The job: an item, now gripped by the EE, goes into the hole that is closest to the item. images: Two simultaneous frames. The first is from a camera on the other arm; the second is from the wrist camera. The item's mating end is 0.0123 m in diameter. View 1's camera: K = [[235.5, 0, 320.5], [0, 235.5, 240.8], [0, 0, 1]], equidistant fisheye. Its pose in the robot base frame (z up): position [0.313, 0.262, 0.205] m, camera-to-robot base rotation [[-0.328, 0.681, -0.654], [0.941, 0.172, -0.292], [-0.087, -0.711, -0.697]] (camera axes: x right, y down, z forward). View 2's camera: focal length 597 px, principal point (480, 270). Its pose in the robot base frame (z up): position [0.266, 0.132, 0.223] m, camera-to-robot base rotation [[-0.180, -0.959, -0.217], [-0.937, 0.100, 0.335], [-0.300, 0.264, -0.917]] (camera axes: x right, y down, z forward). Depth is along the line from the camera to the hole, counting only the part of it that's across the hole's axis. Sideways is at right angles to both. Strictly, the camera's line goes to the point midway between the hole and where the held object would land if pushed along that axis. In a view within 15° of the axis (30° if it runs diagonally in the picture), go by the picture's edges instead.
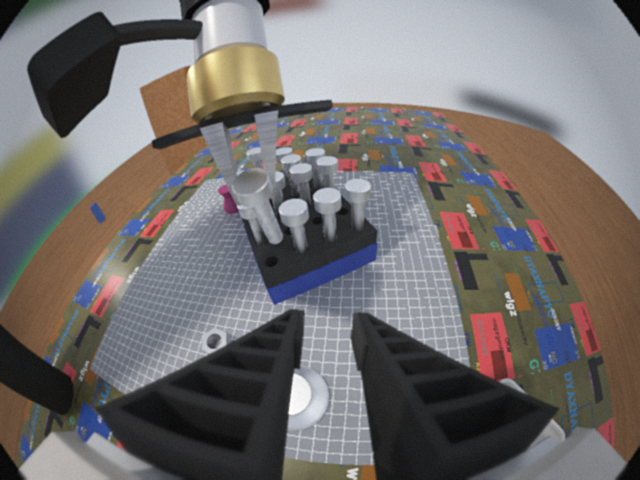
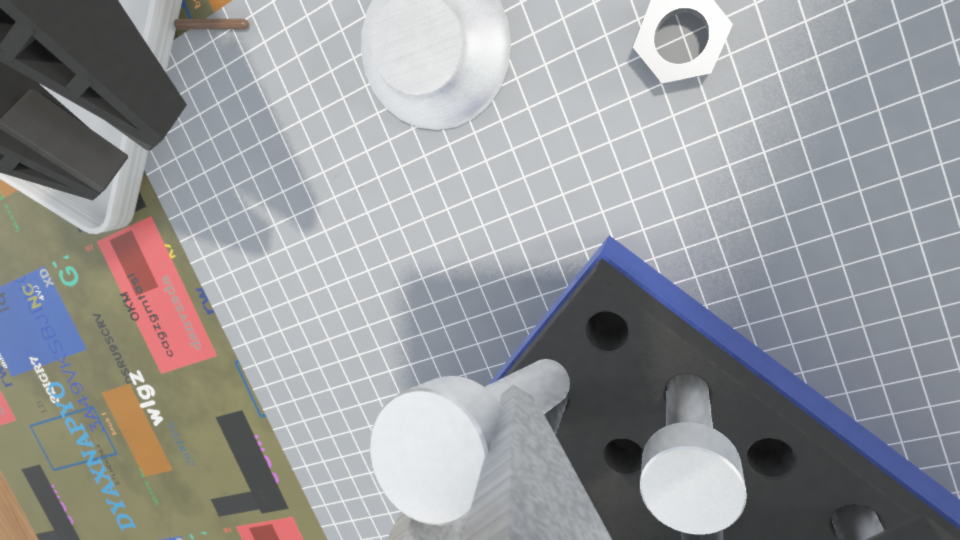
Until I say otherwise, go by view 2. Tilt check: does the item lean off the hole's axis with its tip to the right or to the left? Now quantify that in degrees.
right, 11°
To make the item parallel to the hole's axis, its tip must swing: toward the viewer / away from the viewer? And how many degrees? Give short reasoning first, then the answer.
Tip at (547, 381)
50 mm back along its center line: (466, 432)
If it were straight, that would be at (496, 495)
The difference has a component of 39.7 px toward the viewer
At about 4.32 px/mm, that's 39.7 / 4.32 = 9.2 mm
Its back end leans asin(9.2 / 50) = 11° that way, so its tip points away from the viewer
Final answer: toward, 11°
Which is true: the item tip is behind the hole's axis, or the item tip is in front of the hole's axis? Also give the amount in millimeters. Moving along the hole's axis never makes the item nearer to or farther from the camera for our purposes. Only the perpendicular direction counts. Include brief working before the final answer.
View 2: tip at (547, 381), hole at (606, 332)
View 1: tip at (275, 237), hole at (271, 261)
Let g be the gap along the axis, d the offset away from view 2's camera, and s the offset to the right in view 2
s ≈ -10.7 mm
In view 2 it looks 17.4 mm out along the axis: 0.37 g + 0.92 d + 0.07 s = 17.4
In view 1 it looks 16.9 mm out along the axis: 0.69 g + 0.26 d + 0.67 s = 16.9
Solving: g = 32.4 mm, d = 6.7 mm
Final answer: behind, 6.7 mm
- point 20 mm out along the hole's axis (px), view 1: (265, 246)
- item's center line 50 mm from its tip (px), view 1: (257, 197)
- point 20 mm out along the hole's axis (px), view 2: (599, 357)
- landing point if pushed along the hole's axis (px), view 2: (567, 337)
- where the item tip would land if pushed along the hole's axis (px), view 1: (283, 263)
